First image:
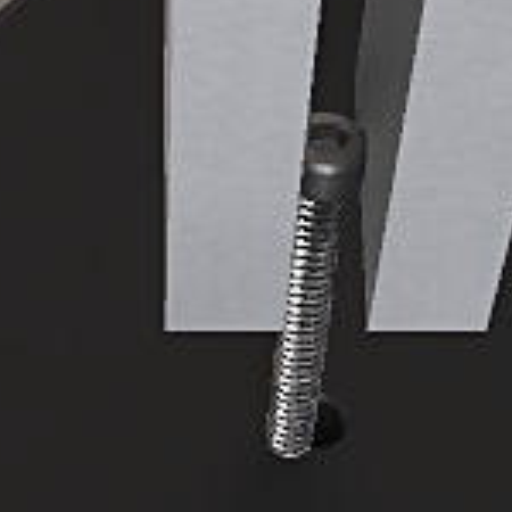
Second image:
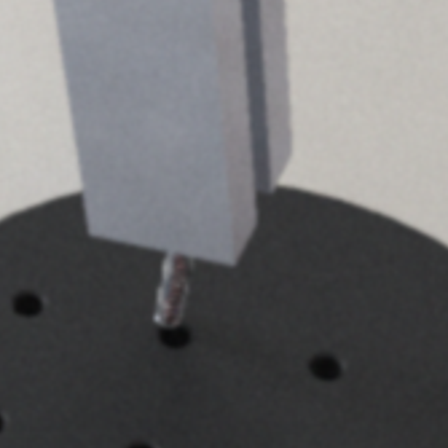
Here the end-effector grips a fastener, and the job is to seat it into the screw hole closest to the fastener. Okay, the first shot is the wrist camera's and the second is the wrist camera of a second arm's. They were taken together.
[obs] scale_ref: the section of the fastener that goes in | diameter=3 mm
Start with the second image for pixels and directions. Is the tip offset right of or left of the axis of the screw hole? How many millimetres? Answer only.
left, 1.1 mm
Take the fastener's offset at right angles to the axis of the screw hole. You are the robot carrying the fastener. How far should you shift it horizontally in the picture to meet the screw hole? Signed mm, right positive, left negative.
+1.1 mm
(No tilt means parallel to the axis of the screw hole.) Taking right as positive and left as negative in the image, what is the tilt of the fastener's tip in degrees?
-2.6°
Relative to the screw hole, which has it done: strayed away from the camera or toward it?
away
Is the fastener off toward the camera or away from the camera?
away from the camera
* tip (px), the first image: (289, 440)
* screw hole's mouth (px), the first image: (316, 420)
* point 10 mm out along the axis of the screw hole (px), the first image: (328, 324)
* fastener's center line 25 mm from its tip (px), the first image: (323, 164)
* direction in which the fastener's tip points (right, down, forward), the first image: [-0.03, 0.70, 0.72]
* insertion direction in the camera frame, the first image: [-0.02, 0.66, 0.75]
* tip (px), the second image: (168, 317)
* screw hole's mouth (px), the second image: (175, 334)
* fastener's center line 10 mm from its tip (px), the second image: (178, 263)
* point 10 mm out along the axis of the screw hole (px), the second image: (182, 278)
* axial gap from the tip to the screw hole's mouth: 0.2 mm
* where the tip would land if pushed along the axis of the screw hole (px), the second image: (167, 318)
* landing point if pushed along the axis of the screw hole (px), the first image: (288, 442)
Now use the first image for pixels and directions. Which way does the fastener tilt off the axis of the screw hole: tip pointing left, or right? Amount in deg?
left, 0.3°
